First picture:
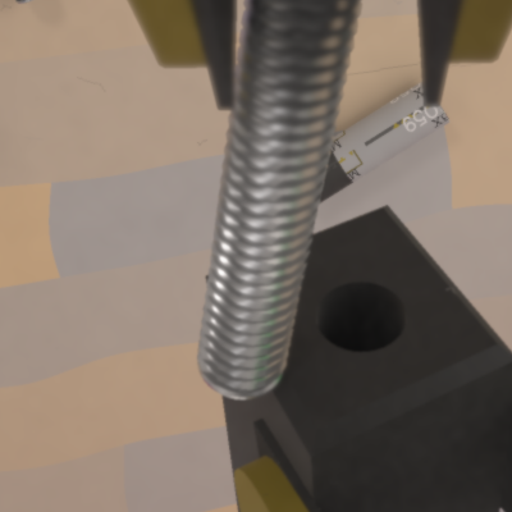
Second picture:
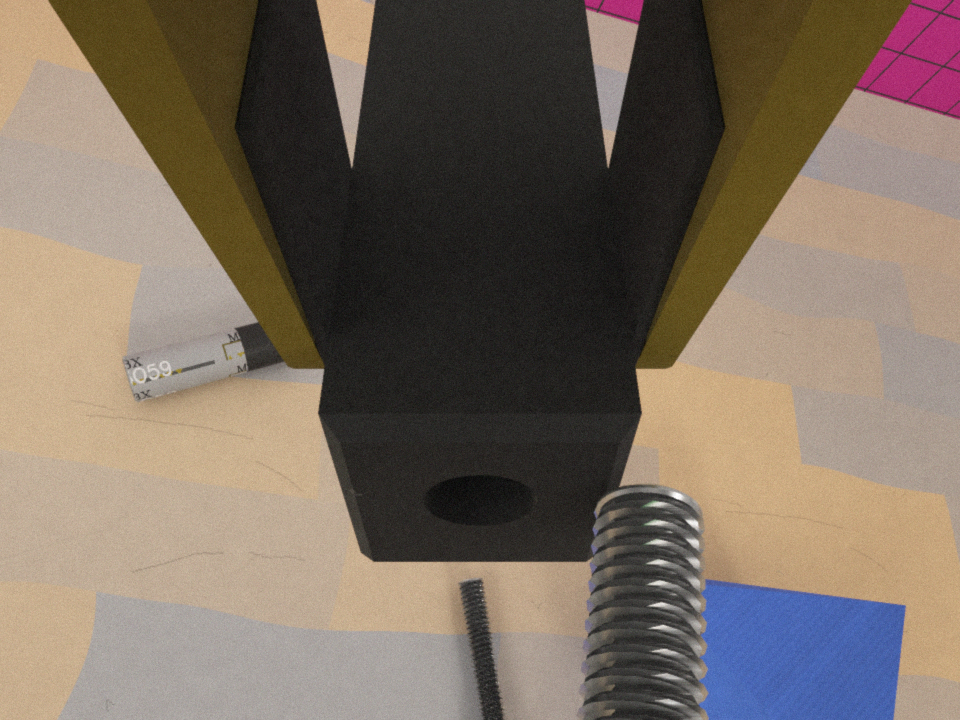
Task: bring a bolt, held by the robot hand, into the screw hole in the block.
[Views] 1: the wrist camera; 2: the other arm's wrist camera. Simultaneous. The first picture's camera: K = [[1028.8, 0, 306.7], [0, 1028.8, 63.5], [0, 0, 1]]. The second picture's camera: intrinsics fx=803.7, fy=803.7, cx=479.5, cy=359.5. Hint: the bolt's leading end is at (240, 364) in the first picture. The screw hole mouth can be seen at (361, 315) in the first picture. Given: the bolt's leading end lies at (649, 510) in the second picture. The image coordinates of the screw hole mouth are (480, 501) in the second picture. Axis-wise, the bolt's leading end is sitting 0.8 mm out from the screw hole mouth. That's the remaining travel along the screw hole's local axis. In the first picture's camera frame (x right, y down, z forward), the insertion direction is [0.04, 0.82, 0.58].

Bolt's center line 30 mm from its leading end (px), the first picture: (286, 97)
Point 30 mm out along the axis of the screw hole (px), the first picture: (357, 51)
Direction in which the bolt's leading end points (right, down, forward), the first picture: [-0.15, 0.81, 0.57]
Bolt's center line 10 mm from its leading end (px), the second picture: (644, 642)
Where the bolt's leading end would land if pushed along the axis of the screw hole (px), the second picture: (647, 500)
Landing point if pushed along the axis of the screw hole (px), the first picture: (241, 370)

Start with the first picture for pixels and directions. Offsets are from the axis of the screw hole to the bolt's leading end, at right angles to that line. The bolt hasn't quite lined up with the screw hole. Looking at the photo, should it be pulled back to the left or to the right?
It should be pulled back to the right.

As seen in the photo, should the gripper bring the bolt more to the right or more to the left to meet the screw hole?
It should bring it more to the right.

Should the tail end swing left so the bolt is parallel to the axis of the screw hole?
Yes

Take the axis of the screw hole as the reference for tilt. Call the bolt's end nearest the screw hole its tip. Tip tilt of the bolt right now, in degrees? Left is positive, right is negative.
+11°

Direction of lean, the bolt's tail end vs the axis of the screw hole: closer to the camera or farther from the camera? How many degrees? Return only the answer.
Closer, 1 degree

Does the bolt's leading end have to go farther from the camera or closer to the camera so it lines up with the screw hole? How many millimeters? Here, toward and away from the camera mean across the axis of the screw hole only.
Farther, 5 mm
